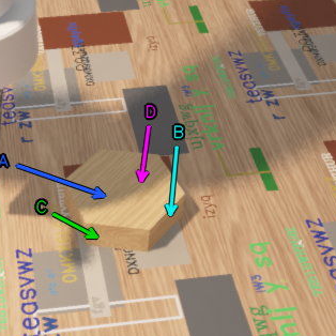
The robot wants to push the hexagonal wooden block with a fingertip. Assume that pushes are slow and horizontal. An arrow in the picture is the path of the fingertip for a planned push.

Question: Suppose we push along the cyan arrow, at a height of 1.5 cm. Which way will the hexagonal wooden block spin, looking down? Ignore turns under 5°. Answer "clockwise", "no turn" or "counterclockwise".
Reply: clockwise
